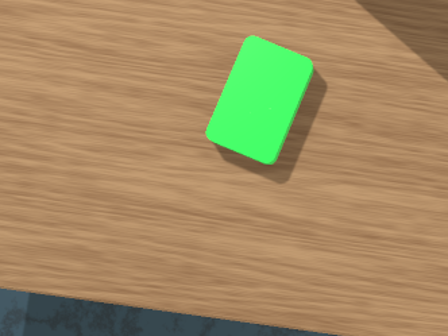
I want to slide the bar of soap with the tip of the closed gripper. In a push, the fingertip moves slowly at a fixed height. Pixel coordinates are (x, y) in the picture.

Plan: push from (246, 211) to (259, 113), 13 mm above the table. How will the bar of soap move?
It slides along with almost no turn.
